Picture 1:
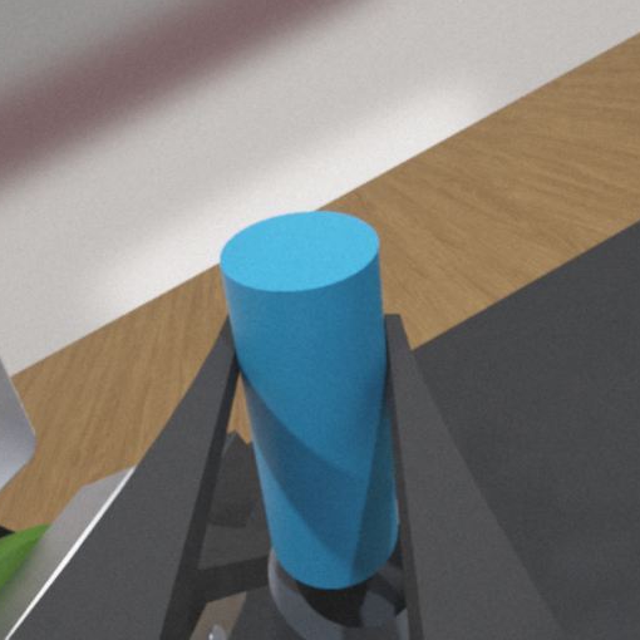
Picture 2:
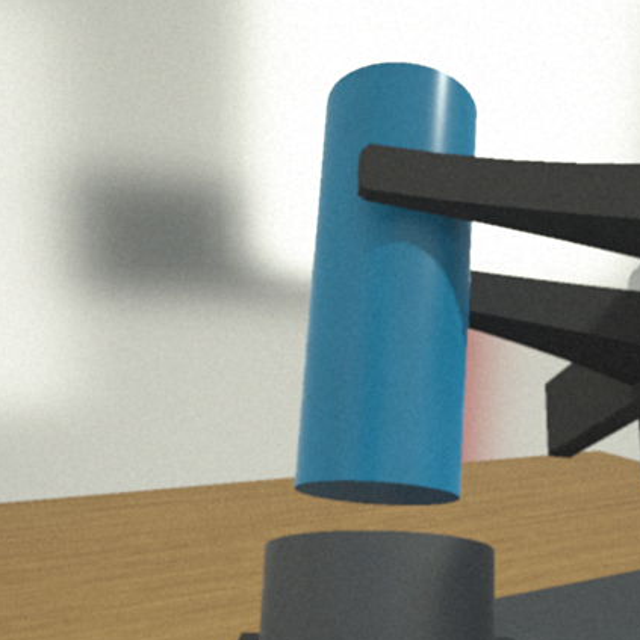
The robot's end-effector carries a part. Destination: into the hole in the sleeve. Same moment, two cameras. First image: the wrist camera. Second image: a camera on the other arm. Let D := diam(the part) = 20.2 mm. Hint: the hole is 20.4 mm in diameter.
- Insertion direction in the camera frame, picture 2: [-0.02, 0.97, -0.24]
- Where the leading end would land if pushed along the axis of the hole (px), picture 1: (334, 553)
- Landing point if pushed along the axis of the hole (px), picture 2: (376, 545)
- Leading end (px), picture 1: (334, 526)
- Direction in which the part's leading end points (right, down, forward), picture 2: [-0.06, 0.99, -0.16]
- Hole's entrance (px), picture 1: (356, 562)
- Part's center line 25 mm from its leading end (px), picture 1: (319, 405)
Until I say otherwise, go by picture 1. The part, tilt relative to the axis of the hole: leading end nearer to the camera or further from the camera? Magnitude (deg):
1° further
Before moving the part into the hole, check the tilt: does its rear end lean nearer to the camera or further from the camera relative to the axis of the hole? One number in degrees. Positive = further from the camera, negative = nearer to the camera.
-1
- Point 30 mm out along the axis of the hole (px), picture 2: (386, 329)
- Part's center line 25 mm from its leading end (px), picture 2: (389, 300)
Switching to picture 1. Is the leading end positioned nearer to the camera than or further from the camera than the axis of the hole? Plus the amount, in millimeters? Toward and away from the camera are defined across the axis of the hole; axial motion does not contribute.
1.4 mm further
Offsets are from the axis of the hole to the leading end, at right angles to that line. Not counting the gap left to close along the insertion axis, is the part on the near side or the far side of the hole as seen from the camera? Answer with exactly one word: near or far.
far
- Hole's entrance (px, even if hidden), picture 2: (380, 550)
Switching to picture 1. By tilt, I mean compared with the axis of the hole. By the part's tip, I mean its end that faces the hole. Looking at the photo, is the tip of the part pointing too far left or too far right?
It's pointing too far right.
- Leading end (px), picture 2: (377, 494)
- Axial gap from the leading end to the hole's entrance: 6.3 mm
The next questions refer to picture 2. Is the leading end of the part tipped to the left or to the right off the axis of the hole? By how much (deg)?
2° left
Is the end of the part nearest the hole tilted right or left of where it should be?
left
